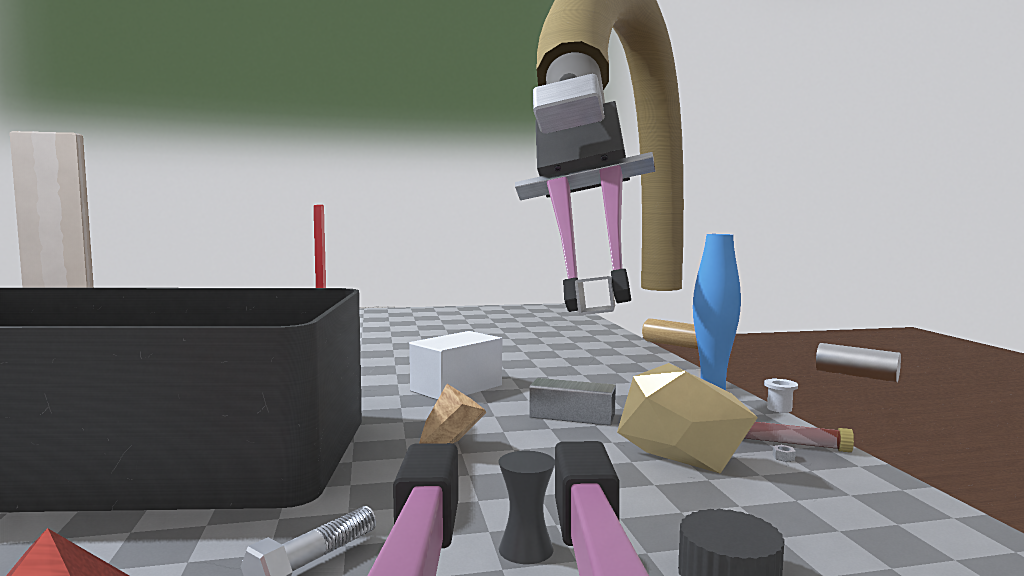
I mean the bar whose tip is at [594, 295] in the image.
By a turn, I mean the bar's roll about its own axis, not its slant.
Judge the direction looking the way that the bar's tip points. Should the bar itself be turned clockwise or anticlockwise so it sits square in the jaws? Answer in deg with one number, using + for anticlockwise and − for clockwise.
-4
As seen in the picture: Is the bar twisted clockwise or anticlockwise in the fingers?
clockwise
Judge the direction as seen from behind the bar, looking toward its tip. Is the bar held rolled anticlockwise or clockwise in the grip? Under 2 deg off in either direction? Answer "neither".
anticlockwise
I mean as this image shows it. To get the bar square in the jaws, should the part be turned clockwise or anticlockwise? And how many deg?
anticlockwise, 4 deg
